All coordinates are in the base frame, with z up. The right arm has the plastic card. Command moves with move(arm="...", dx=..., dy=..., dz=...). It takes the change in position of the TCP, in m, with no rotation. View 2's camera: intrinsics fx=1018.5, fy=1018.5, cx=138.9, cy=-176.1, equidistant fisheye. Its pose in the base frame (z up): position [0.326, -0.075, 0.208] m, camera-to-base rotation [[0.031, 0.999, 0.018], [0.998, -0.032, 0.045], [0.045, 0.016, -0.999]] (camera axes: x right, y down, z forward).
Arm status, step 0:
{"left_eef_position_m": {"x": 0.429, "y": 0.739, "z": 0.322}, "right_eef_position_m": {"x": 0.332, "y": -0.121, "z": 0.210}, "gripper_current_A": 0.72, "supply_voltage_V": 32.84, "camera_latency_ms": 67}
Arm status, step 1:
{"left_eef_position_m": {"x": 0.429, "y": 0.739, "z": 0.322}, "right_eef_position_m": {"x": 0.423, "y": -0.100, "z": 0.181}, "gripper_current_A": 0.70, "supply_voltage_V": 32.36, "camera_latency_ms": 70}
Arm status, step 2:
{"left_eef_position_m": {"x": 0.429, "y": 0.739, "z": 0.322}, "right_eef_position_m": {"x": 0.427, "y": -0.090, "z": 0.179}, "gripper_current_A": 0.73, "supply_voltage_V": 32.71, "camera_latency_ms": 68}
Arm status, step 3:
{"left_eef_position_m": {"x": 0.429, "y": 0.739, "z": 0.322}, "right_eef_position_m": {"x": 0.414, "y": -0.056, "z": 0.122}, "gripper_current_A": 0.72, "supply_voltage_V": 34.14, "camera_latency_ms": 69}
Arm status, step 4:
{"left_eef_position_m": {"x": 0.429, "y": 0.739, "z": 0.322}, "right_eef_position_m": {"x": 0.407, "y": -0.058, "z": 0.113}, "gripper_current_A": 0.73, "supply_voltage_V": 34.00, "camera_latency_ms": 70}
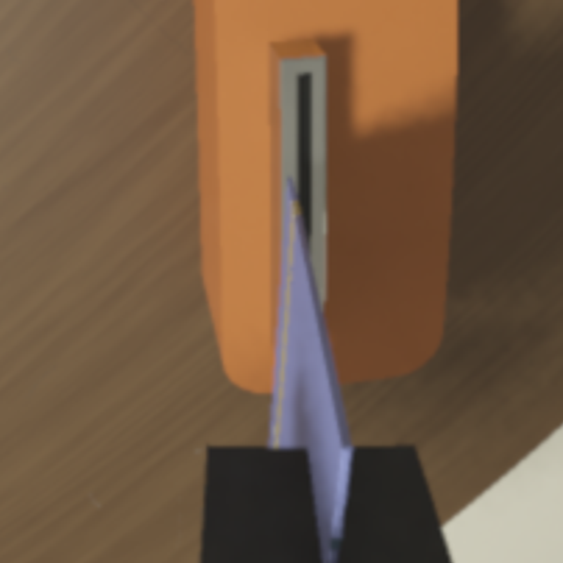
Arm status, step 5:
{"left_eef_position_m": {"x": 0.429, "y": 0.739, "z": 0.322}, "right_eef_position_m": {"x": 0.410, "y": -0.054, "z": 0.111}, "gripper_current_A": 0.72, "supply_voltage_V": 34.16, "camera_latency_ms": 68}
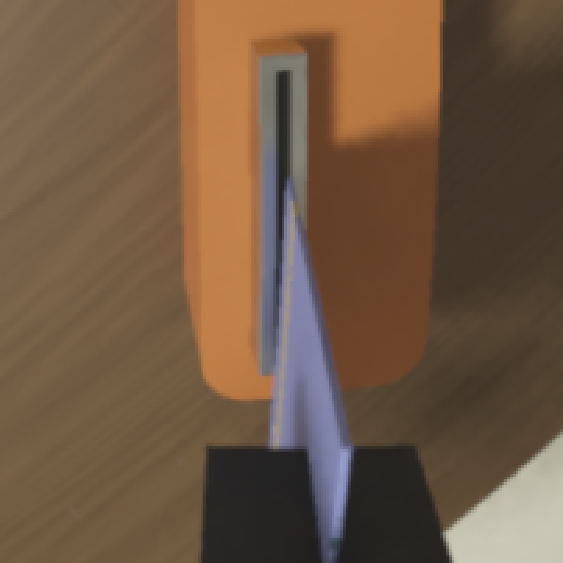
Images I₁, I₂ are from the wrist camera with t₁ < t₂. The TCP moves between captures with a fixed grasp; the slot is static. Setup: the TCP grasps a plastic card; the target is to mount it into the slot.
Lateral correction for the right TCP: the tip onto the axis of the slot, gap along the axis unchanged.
move(arm="right", dx=-0.017, dy=0.001, dz=0.000)
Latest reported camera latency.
68 ms
